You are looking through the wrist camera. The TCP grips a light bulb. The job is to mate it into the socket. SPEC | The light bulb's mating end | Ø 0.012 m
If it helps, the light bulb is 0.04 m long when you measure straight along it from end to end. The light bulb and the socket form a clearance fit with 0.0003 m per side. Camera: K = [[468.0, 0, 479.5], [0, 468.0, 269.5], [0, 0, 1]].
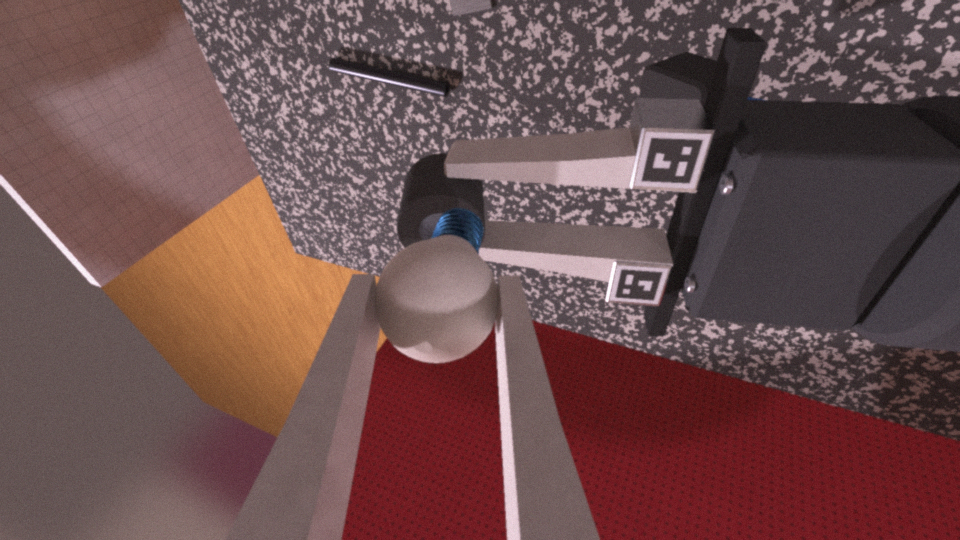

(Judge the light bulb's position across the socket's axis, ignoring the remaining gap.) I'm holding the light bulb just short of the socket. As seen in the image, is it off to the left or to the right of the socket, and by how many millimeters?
To the right, 5 mm

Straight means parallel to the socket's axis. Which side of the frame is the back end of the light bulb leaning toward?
Left

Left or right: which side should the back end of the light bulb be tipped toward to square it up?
Right

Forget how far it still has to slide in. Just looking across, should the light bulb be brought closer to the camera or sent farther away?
farther away

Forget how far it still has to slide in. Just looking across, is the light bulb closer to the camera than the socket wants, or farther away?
closer
